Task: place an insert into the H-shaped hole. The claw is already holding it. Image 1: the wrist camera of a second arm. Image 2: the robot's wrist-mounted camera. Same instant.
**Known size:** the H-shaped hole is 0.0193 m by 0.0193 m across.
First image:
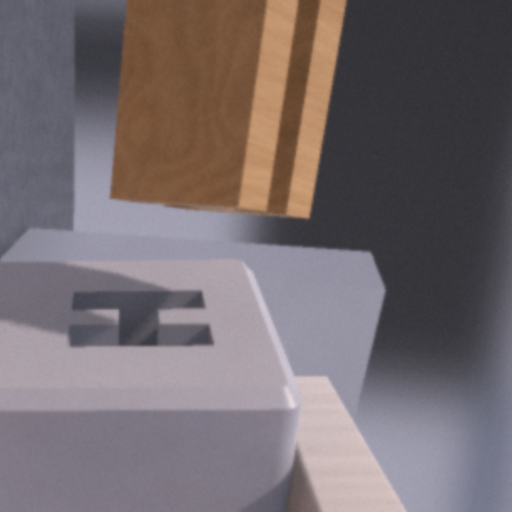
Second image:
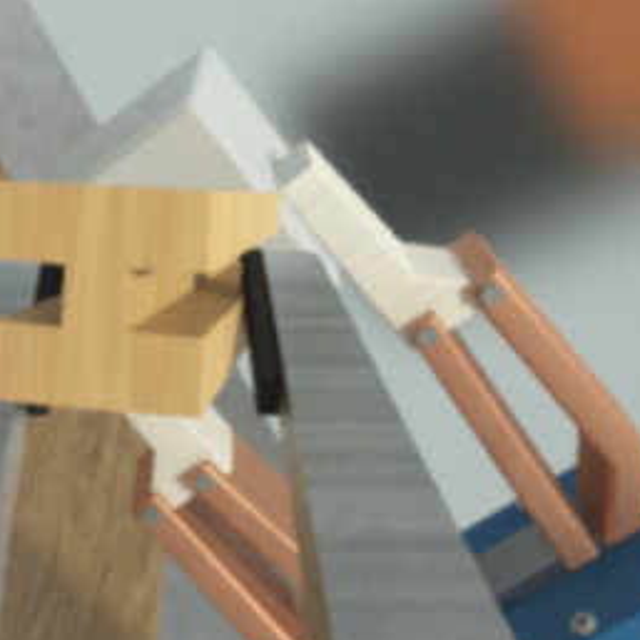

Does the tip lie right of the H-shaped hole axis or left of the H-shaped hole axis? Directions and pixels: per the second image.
Right

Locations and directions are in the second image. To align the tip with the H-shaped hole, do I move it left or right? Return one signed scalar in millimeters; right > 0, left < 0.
-5.2

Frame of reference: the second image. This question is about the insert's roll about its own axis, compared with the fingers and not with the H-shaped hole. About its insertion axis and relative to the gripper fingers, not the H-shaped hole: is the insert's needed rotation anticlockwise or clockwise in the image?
anticlockwise

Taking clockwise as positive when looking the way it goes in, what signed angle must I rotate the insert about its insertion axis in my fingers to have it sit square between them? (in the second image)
-3°

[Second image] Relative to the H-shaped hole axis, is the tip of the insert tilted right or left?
Right

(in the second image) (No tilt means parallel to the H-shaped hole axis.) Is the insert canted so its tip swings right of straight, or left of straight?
Right

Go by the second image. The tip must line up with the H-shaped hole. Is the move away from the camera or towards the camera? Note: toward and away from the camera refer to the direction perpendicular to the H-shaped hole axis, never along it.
Away

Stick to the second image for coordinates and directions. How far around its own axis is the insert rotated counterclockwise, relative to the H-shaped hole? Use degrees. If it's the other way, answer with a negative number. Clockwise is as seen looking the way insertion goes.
-39

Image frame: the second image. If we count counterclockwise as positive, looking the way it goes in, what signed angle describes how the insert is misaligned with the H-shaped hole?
-39°

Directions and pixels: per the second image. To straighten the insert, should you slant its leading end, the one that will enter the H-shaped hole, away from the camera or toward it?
toward

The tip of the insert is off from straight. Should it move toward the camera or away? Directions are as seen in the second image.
toward
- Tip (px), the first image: (210, 208)
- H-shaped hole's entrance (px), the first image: (138, 316)
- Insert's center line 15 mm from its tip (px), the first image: (227, 81)
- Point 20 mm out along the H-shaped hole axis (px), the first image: (140, 165)
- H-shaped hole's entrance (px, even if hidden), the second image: (193, 255)
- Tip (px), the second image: (223, 244)
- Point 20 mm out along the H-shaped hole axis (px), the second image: (186, 296)
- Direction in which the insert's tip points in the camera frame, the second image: [0.19, -0.02, 0.98]
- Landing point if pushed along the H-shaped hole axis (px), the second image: (225, 219)
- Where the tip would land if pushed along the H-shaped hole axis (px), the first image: (204, 309)
